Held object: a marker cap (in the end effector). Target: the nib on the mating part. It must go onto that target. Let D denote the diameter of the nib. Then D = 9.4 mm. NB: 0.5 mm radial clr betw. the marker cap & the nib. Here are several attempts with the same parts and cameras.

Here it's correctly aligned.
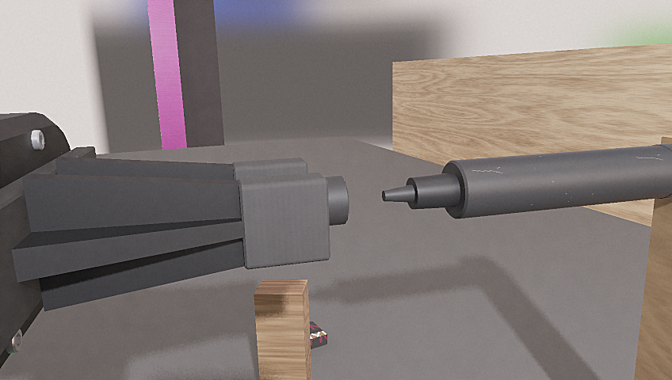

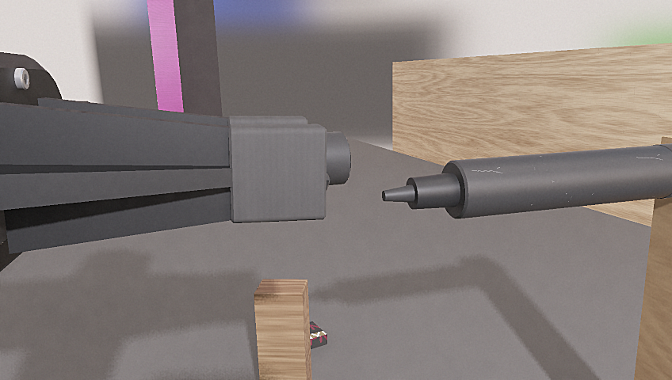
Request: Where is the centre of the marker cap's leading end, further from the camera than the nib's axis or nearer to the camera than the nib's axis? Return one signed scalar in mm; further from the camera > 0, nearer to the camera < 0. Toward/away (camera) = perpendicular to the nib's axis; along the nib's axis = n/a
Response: -7.6
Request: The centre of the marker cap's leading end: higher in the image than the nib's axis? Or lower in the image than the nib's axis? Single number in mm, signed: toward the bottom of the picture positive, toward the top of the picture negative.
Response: -10.3
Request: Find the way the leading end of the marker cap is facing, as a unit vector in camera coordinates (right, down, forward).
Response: [0.94, -0.08, 0.34]
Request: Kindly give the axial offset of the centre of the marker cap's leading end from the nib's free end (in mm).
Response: 12.5 mm
